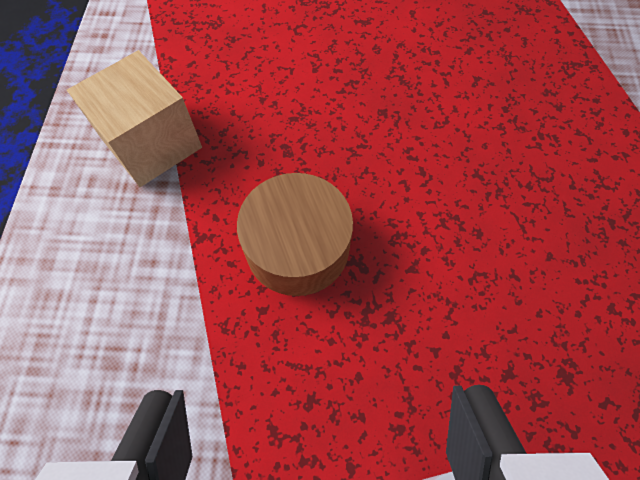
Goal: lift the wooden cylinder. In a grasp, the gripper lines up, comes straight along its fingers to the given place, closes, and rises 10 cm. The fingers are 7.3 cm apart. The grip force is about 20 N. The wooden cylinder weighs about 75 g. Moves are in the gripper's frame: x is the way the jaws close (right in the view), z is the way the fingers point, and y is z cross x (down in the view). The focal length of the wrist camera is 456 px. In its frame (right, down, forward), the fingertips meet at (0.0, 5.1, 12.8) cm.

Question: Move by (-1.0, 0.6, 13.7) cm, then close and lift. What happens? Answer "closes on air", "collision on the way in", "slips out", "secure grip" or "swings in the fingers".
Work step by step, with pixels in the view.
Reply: Open fingertips: (234, 254) and (363, 252)
Their height above the table: 3.5 cm
Way in: clear.
The fingers overlap it by 1.0 cm from their tips.
They meet a corner or a slope.
That's too steep for friction to hold.
Answer: slips out
